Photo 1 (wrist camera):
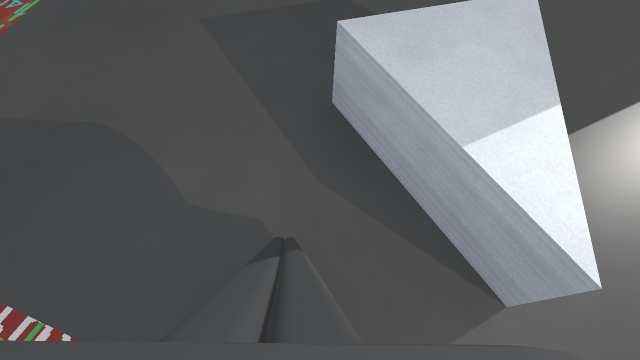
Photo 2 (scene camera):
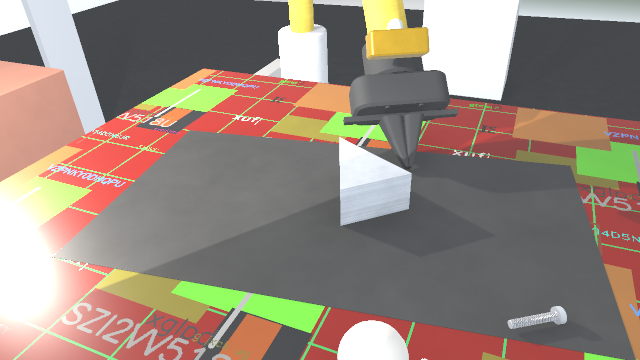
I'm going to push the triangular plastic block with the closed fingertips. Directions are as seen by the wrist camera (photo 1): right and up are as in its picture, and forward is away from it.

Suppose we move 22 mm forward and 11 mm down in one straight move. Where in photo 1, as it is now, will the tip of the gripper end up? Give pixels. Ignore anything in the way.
(290, 266)

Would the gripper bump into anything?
Yes

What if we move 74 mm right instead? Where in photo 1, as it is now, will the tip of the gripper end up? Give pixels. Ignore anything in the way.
(526, 250)

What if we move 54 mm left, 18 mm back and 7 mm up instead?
(65, 237)

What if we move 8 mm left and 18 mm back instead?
(245, 264)

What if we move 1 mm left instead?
(281, 250)
